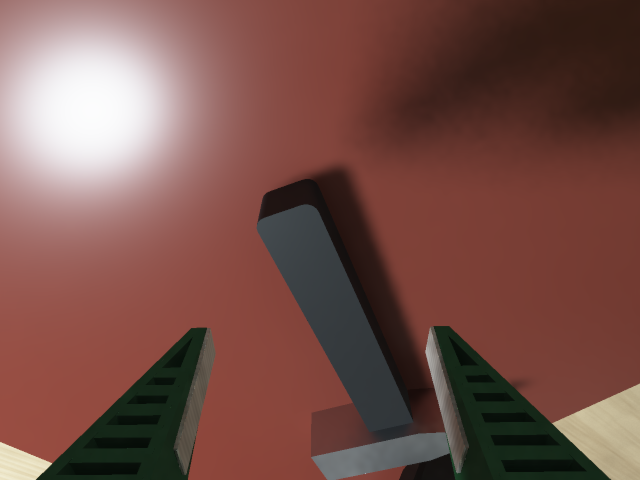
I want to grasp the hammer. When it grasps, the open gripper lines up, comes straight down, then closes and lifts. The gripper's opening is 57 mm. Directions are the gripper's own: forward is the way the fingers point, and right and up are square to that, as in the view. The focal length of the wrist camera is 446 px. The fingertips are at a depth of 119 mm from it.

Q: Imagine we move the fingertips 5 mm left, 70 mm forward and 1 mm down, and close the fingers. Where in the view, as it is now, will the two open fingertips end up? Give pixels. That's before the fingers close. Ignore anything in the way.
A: [236, 209] and [379, 208]

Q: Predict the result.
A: It swings in the fingers, since they grip too far from its center of mass.

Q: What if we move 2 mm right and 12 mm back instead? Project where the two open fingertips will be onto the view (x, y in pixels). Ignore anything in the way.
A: [213, 376] and [446, 375]

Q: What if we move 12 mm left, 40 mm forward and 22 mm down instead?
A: [208, 300] and [364, 299]
